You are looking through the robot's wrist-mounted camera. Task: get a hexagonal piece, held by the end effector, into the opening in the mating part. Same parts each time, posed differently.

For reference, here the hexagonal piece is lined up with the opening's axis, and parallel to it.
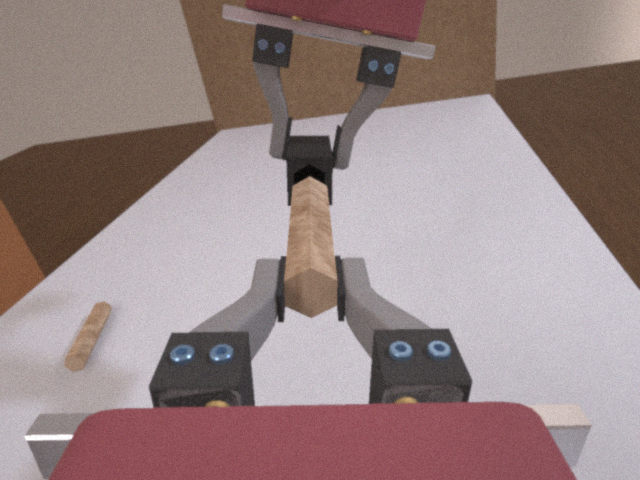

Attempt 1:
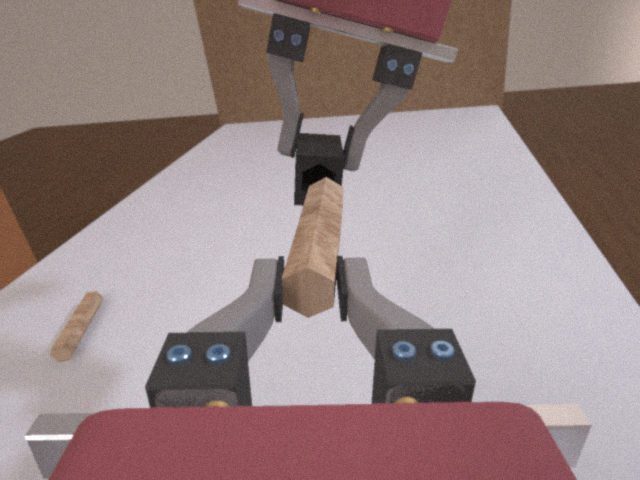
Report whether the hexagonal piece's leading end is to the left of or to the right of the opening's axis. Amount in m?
Right, 0.0034 m

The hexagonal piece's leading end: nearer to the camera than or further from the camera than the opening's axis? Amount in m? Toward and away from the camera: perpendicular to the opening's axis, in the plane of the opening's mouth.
Further, 0.0036 m

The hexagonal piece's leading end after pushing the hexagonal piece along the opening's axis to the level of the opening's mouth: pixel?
[325, 189]

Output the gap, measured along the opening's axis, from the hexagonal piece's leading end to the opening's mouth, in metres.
0.0094 m

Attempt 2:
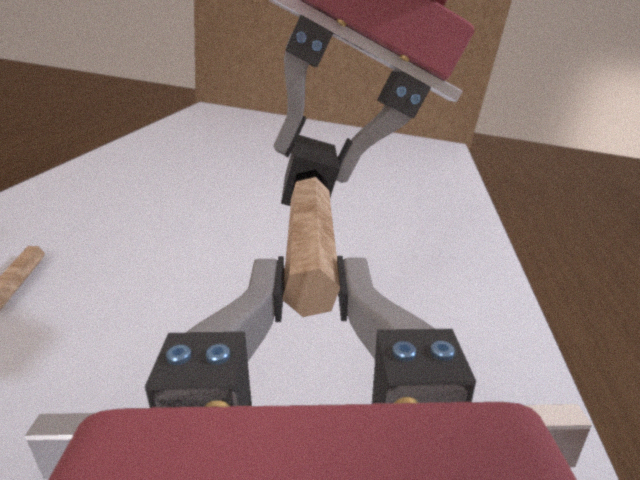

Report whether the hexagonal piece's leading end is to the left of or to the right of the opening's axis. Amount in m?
0.0000 m

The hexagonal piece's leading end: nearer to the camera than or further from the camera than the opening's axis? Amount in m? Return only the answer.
Nearer, 0.0002 m

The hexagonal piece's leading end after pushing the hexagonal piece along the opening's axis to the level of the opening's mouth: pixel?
[309, 186]

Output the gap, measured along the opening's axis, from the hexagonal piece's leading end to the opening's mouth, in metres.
0.0119 m
